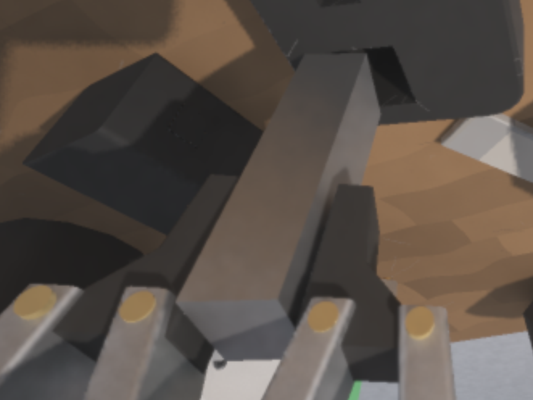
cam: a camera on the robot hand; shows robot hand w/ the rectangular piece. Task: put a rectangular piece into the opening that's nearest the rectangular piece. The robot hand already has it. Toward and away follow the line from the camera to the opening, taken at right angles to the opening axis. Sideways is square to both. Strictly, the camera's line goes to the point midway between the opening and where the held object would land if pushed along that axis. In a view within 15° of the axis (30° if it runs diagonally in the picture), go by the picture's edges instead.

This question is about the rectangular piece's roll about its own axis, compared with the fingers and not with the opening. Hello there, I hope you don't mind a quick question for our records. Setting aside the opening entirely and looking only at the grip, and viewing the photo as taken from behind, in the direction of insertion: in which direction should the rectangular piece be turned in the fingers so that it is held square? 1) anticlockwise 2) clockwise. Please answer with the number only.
2

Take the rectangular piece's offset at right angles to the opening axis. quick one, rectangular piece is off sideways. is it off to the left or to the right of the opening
to the left

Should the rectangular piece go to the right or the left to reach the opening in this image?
The right

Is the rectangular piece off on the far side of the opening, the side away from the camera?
Yes

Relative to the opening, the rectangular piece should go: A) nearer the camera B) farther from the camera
A

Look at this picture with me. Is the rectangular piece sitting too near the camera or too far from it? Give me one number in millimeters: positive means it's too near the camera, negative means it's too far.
-4.1 mm

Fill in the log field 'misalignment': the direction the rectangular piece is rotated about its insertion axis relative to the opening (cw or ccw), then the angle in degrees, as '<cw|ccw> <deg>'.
cw 7.4

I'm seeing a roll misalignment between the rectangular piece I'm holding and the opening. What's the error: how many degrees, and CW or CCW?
7.4° CW

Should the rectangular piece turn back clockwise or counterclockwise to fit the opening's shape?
counterclockwise

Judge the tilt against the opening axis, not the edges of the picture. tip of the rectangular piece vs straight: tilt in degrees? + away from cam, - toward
+6.5°

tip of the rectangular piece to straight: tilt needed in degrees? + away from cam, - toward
-6.5°
